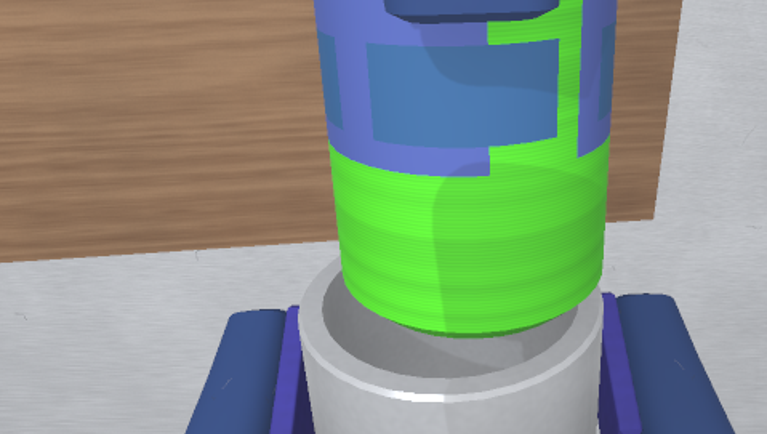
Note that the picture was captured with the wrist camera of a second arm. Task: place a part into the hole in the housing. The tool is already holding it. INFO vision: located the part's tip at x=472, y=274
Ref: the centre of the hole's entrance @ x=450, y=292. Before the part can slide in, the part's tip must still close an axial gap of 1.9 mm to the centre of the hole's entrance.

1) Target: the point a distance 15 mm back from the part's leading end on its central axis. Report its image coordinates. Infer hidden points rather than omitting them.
x=468, y=130
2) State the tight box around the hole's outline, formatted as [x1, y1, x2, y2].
[322, 230, 578, 378]
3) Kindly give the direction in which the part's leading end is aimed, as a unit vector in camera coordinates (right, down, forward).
[0.03, 0.93, 0.37]
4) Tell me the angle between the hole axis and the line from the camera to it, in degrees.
56°
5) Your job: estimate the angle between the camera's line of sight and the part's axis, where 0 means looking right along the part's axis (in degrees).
60°
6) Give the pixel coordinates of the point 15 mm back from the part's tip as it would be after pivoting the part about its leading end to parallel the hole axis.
x=467, y=132
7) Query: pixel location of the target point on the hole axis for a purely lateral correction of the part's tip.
x=449, y=275
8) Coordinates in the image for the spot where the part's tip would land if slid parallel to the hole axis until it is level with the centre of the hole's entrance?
x=472, y=290
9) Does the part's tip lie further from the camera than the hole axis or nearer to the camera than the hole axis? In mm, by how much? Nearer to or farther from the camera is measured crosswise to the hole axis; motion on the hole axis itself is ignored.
0 mm
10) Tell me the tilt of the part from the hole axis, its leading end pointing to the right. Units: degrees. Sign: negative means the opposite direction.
0
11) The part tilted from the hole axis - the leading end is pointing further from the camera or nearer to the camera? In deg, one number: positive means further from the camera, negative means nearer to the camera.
-2
